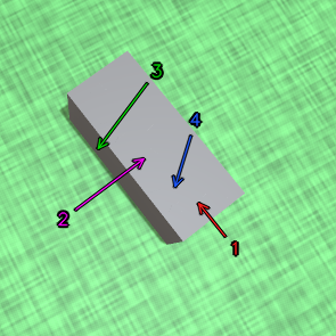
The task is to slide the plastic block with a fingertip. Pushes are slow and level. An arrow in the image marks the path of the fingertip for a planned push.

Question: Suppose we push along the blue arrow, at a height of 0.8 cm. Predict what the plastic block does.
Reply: It slides, and turns clockwise by about 30° (seen from above).

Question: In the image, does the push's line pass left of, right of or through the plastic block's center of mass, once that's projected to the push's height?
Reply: Right of it
